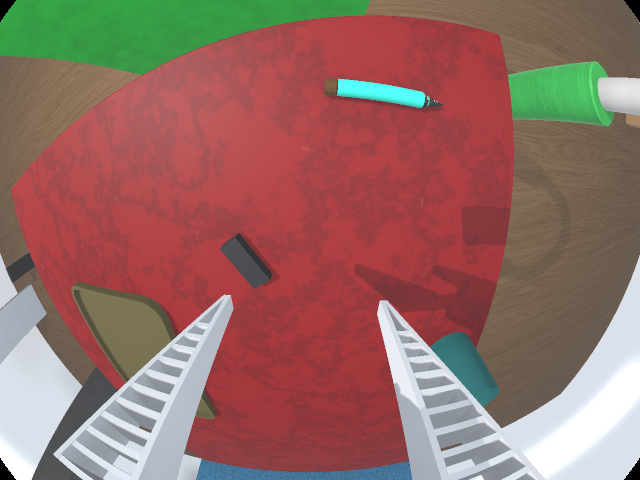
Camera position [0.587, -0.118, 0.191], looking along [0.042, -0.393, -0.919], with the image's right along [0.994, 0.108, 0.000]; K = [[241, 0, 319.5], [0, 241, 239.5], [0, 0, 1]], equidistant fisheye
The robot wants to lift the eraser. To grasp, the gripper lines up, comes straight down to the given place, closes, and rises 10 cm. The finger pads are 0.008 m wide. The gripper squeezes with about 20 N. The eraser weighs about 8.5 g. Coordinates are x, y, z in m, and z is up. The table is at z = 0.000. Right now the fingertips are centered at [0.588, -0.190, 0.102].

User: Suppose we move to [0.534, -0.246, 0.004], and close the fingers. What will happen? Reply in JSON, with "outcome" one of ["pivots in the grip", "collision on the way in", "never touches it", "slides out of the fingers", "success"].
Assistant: {"outcome": "slides out of the fingers"}
